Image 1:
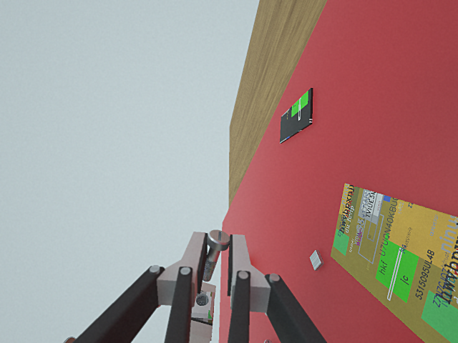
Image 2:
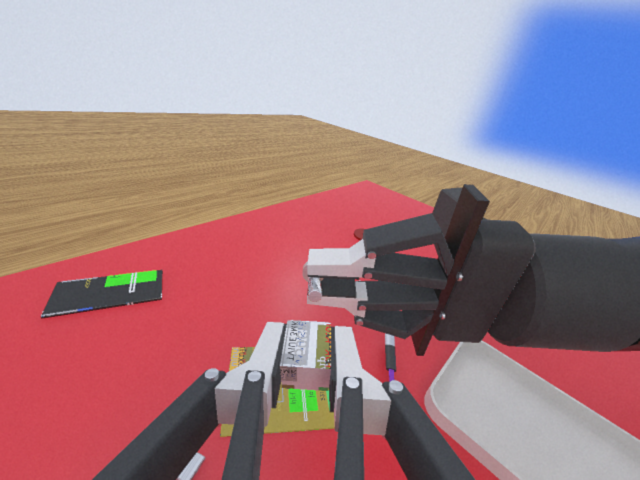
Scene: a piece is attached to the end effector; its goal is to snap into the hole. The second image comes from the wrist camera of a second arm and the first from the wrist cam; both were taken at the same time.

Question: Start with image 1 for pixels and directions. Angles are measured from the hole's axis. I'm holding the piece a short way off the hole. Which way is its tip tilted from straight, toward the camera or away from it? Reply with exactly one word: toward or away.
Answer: toward

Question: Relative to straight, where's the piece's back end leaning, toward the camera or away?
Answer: It's leaning away from the camera.

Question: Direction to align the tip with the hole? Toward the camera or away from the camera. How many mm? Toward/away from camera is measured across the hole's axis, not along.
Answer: 3.4 mm away

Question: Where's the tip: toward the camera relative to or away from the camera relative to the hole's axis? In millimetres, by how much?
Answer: 3.4 mm toward

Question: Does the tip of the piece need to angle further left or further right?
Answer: Further right

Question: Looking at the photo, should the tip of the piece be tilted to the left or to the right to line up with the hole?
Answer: To the right.
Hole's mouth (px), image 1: (202, 299)
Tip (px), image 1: (205, 277)
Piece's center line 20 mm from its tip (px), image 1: (213, 253)
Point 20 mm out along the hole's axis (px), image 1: (202, 278)
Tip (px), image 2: (315, 296)
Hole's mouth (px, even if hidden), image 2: (306, 330)
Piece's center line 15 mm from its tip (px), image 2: (314, 283)
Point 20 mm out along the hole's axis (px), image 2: (308, 299)
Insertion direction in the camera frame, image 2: [-0.05, 0.57, -0.82]
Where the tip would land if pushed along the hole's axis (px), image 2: (312, 333)
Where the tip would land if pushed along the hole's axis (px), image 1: (204, 304)

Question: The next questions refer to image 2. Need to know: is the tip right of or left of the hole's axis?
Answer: Right

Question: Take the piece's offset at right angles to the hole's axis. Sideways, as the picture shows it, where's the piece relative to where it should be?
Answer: Too far right

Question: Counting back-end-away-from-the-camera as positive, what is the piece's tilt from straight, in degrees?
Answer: 14 degrees

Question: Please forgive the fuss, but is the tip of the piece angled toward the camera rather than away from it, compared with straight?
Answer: Yes
